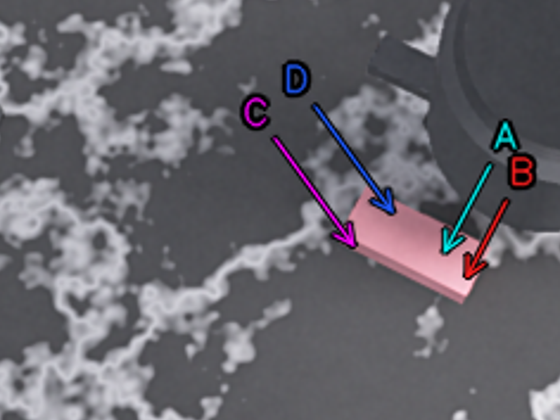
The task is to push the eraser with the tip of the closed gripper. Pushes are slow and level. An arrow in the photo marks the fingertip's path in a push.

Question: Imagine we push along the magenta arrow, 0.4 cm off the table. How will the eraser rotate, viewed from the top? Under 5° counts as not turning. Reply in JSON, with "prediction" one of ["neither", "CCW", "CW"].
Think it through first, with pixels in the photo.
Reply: The push goes from (274, 138) to (352, 244).
In the photo, it goes mostly down.
The center of mass is at (414, 245).
The push's line passes left of the center of mass.
Pushing down, left of the center of mass, turns it counterclockwise.
Answer: {"prediction": "CCW"}
